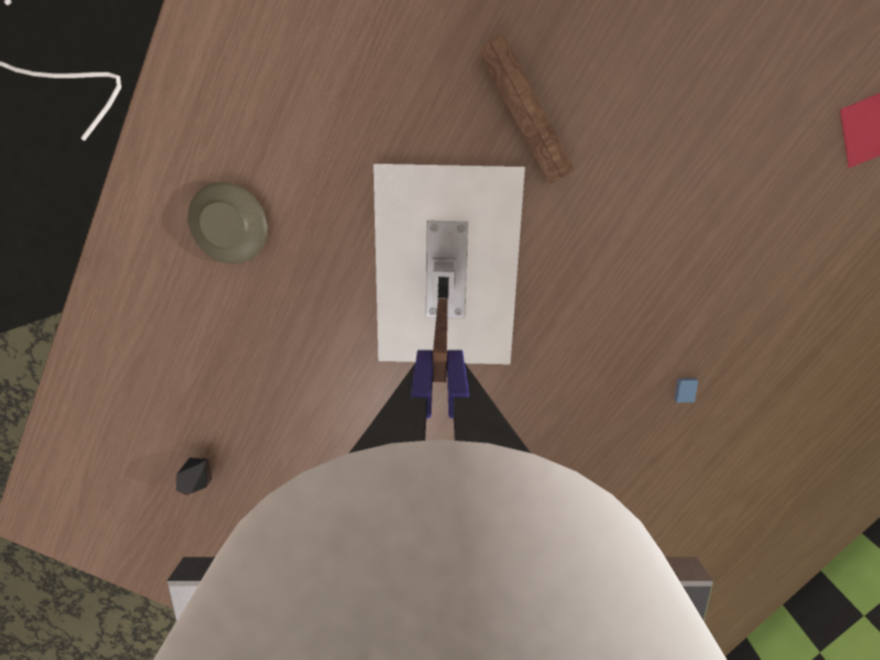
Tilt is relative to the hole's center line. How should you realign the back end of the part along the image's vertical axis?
Tilt it up

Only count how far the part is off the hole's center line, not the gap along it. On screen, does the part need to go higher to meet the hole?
No

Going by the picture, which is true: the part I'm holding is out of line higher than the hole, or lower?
higher

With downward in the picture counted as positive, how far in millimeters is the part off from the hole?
-2 mm
